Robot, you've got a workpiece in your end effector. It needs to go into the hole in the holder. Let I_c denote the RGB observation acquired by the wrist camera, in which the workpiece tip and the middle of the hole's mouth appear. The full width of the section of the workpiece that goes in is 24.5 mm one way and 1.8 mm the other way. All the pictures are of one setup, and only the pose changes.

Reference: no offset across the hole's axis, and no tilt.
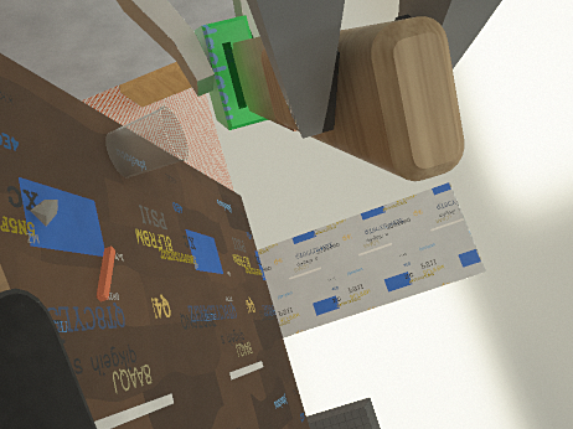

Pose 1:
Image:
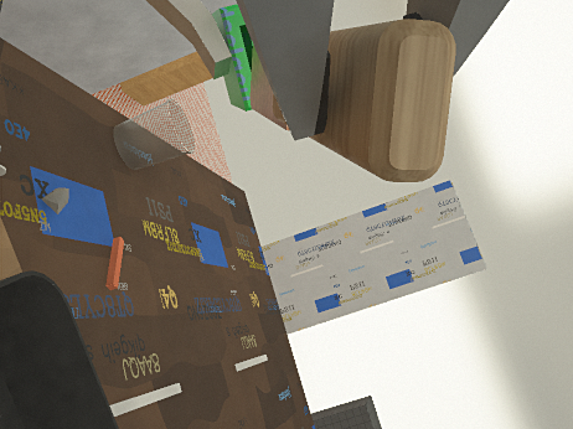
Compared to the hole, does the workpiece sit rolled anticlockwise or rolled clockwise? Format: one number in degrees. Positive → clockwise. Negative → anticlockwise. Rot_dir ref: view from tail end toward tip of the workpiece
17.6
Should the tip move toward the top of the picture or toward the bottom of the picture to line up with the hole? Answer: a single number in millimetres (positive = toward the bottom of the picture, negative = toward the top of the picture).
-6.0
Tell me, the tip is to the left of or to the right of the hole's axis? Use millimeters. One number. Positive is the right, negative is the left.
-3.1
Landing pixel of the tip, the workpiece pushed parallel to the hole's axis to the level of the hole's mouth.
(244, 72)
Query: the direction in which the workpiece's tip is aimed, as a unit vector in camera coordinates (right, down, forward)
[-0.20, -0.19, 0.96]

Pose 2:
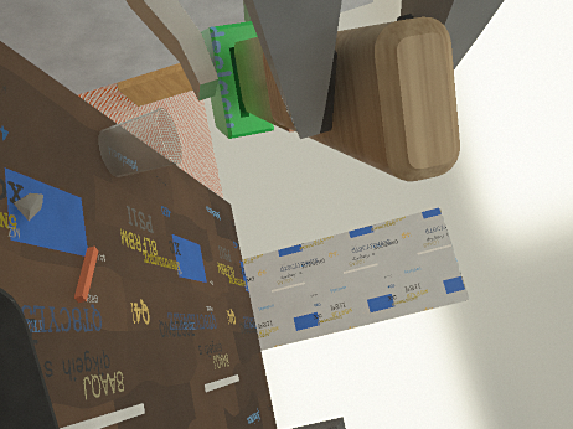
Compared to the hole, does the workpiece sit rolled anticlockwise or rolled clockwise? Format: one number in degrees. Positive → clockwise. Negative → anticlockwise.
-0.2
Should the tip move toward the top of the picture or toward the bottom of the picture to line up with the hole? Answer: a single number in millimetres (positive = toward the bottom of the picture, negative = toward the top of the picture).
2.2
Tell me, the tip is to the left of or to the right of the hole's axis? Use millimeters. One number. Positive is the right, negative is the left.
-0.2
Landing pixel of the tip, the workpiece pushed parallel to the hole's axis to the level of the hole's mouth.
(238, 76)
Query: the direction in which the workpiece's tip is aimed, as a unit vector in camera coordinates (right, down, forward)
[-0.24, -0.18, 0.95]

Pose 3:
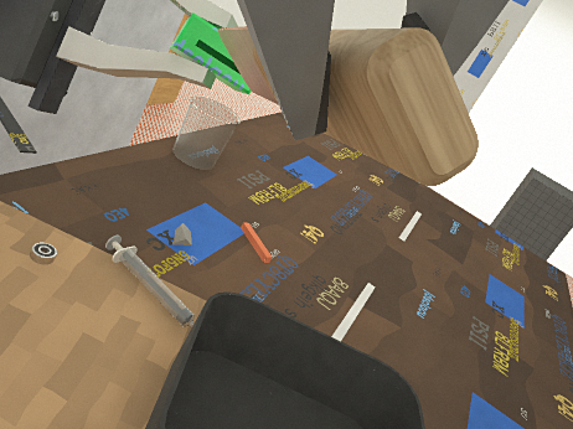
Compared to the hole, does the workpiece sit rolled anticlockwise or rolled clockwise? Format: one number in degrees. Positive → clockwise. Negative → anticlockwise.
27.8
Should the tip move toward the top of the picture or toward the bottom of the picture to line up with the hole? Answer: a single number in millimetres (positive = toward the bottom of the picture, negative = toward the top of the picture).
-1.1
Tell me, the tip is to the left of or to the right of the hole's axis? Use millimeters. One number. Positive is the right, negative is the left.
-3.0
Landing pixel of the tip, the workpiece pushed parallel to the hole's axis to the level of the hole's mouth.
(215, 60)
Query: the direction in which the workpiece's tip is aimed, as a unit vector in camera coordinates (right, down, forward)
[-0.26, -0.23, 0.94]

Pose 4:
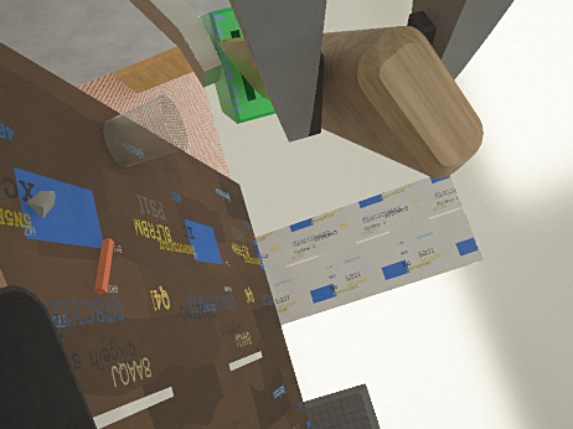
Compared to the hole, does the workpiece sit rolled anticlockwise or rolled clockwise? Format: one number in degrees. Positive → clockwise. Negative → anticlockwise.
-25.5
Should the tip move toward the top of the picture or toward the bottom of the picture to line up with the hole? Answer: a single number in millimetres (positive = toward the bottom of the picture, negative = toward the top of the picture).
-0.8
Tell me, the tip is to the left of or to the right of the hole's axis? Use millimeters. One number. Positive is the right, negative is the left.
-1.9
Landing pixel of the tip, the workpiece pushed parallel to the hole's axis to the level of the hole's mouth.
(238, 68)
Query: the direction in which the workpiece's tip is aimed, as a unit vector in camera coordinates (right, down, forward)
[-0.24, -0.21, 0.95]

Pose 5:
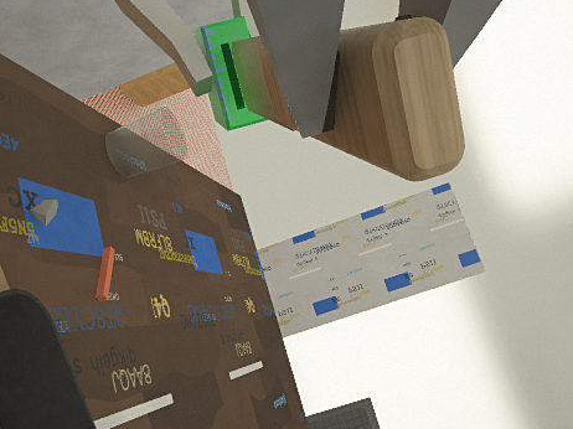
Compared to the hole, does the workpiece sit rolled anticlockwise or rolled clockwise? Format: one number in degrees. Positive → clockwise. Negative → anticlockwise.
0.0
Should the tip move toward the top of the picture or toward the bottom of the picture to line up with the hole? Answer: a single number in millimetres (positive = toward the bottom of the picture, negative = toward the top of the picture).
0.6
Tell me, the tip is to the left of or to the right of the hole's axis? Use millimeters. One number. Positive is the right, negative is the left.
0.0
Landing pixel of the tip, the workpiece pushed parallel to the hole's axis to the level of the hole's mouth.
(233, 75)
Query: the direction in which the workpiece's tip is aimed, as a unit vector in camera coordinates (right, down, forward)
[-0.24, -0.18, 0.95]

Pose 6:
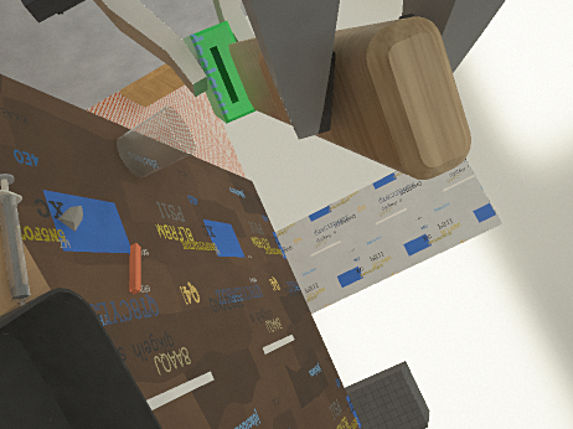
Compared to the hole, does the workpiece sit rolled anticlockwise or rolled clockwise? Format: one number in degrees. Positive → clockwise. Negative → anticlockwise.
0.0
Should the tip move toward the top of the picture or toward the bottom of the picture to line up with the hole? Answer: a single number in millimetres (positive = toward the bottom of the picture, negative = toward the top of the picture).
0.5
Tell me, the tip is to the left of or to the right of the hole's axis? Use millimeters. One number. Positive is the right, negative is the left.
-0.2
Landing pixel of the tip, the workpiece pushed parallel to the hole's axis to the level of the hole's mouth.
(224, 74)
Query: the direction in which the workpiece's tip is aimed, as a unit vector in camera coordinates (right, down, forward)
[-0.24, -0.18, 0.95]

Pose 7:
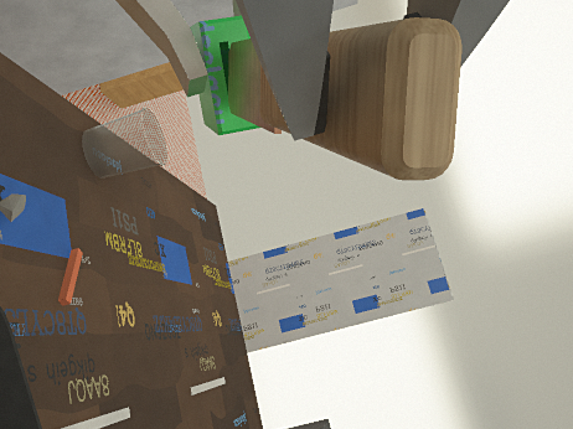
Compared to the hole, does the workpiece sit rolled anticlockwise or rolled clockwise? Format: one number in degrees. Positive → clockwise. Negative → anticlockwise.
10.4
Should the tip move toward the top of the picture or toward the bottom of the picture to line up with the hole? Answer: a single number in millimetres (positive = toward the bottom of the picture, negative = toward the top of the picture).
0.0
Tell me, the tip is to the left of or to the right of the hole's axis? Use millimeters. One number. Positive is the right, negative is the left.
0.0
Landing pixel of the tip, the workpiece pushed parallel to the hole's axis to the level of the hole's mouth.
(229, 77)
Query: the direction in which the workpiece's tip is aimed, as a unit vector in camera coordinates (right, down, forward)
[-0.26, -0.18, 0.95]
